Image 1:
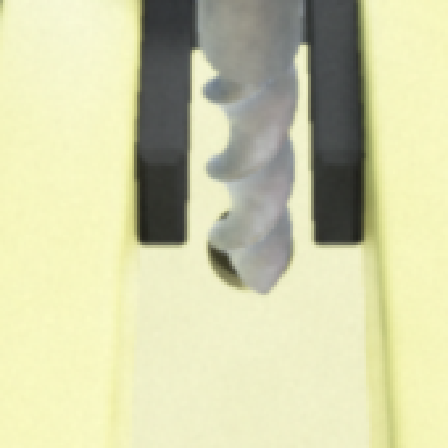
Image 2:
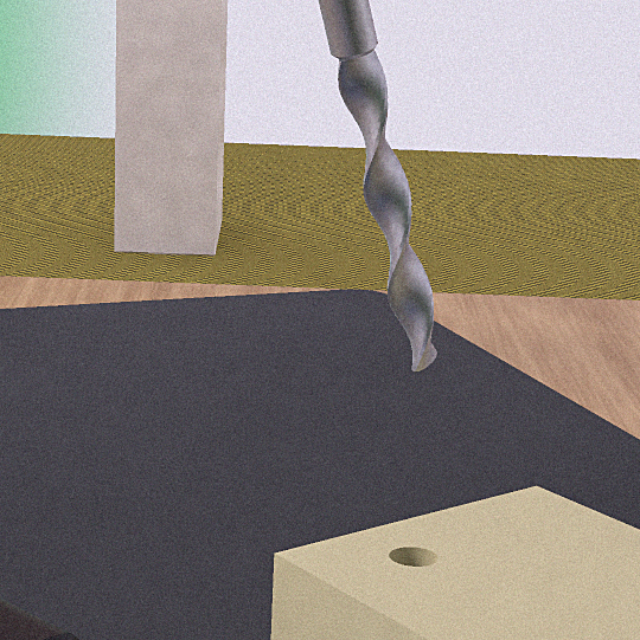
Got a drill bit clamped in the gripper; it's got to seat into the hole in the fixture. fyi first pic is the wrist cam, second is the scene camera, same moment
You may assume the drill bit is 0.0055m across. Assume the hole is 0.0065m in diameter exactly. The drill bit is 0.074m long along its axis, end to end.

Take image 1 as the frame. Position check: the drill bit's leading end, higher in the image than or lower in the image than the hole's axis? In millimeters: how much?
0.6 mm higher
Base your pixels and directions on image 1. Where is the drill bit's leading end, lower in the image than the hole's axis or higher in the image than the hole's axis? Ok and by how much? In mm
0.6 mm higher
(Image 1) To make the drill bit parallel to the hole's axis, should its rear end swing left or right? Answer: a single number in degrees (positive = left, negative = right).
-1
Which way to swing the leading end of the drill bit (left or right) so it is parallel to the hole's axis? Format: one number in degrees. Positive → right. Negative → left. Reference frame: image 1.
-1
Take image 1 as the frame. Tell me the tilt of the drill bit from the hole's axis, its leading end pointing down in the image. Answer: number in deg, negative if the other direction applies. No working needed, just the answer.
19
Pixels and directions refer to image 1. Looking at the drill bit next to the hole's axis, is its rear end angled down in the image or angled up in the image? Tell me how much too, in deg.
19 deg up
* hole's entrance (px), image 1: (250, 247)
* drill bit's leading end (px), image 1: (250, 257)
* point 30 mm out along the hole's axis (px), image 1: (255, 269)
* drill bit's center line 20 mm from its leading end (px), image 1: (250, 161)
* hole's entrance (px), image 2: (413, 556)
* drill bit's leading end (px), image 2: (424, 360)
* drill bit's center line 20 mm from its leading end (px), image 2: (392, 217)
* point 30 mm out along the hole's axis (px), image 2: (428, 335)
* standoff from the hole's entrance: 26.9 mm
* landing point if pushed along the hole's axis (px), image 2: (411, 558)
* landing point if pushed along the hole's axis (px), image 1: (246, 239)
